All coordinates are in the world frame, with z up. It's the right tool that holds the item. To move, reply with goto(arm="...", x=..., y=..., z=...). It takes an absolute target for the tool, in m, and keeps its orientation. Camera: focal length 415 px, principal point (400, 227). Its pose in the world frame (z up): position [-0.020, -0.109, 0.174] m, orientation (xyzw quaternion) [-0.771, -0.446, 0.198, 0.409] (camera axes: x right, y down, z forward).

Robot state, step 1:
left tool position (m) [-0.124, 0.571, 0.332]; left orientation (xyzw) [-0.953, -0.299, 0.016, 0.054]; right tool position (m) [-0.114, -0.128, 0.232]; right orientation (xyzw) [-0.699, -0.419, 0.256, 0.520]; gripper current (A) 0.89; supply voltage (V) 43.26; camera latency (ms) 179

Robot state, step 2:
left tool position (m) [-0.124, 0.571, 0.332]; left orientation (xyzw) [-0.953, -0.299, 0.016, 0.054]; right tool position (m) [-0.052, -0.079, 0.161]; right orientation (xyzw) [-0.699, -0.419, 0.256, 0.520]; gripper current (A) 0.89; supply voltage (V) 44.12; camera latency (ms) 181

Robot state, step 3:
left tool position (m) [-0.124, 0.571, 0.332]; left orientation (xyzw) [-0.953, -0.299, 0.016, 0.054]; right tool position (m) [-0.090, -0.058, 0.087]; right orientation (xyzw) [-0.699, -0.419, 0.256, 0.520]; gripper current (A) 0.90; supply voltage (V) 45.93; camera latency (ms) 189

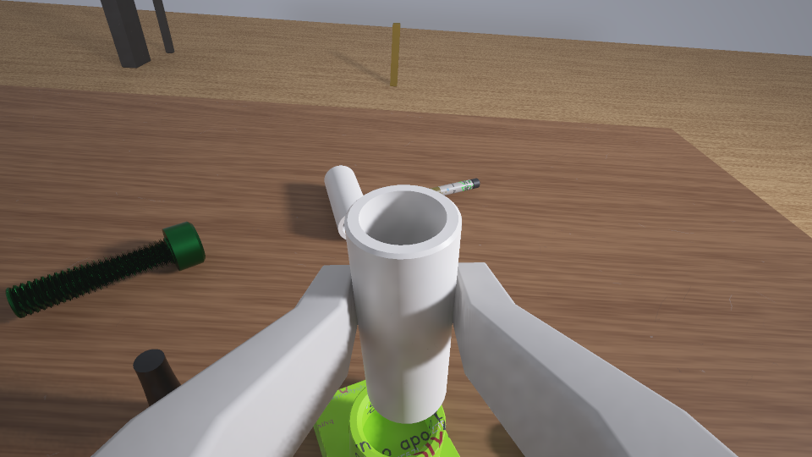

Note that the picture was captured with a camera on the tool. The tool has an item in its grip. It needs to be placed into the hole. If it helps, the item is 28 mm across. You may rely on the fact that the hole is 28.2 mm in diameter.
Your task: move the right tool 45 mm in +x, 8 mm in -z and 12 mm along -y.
goto(arm="right", x=-0.045, y=-0.070, z=0.079)

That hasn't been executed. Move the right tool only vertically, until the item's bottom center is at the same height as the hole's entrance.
goto(arm="right", x=-0.090, y=-0.058, z=0.060)

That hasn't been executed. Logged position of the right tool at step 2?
[-0.052, -0.079, 0.161]
